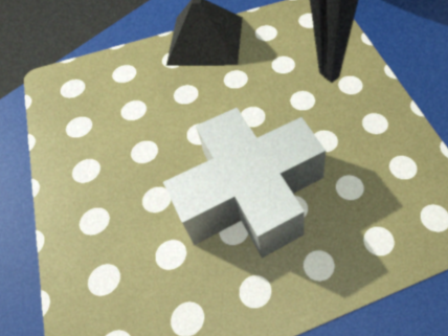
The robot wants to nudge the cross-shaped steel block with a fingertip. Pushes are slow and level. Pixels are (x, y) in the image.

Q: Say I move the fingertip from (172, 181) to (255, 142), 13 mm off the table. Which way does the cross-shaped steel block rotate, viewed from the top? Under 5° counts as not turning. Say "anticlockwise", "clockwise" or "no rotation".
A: clockwise
